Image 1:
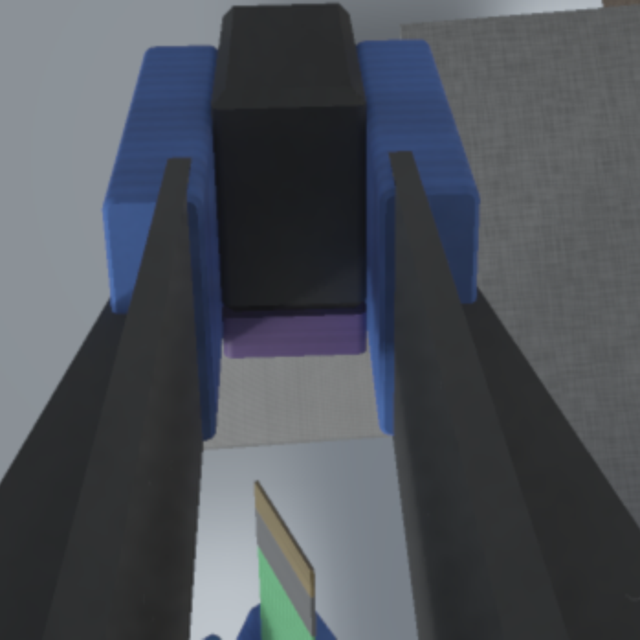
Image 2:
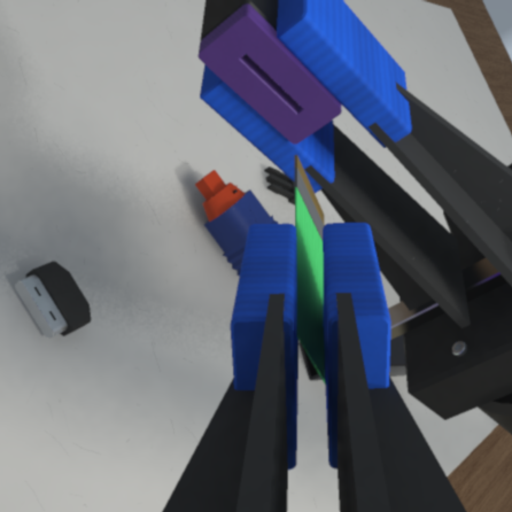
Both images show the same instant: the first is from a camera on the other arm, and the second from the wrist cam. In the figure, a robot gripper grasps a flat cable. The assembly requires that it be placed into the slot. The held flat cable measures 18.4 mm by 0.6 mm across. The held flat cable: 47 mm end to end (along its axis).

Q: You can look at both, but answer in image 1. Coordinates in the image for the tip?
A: [282, 523]
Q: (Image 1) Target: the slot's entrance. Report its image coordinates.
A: [293, 283]
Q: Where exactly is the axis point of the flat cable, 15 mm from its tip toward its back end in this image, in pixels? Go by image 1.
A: [286, 618]
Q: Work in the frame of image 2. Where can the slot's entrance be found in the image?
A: [272, 85]
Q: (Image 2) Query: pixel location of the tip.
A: [309, 186]
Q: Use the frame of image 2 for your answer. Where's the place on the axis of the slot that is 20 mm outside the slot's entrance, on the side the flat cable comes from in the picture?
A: [270, 140]
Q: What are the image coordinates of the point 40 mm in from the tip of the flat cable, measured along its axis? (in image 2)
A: [312, 330]
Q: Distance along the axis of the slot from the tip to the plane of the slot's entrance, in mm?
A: 27.5 mm
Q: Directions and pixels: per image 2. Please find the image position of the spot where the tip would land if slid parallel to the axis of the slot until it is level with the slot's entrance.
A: [308, 108]
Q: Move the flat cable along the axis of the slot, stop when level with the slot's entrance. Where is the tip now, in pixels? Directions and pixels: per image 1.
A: [275, 327]
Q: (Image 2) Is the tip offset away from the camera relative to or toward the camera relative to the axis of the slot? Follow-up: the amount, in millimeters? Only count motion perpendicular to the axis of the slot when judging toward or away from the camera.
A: Away, 6.4 mm
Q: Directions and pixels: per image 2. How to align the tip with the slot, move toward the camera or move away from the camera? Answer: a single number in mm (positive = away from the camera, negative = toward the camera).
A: -6.4
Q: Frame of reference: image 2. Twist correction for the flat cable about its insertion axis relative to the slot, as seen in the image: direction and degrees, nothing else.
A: counterclockwise 21.7°
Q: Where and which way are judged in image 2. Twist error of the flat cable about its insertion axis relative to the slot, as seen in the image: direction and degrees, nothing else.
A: clockwise 21.7°
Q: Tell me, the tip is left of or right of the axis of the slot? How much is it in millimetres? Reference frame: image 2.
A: Right, 8.7 mm
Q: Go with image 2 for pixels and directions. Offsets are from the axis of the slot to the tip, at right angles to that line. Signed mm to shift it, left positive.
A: 8.7 mm
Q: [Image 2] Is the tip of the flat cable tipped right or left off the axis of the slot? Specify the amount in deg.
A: 0.0°
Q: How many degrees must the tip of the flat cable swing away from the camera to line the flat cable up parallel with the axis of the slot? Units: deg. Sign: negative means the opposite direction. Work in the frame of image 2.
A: 0.0
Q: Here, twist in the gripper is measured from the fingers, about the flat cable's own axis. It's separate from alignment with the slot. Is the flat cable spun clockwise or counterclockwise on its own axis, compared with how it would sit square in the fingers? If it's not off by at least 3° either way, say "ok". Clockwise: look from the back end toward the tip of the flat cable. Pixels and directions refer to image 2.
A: Counterclockwise
